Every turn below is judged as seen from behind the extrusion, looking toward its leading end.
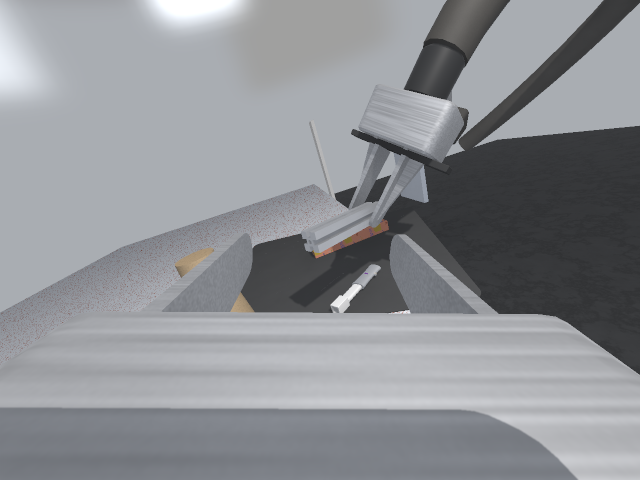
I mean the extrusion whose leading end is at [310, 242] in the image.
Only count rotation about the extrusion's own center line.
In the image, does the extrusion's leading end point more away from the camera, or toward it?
toward
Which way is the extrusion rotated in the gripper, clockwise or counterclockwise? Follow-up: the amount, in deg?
30° clockwise
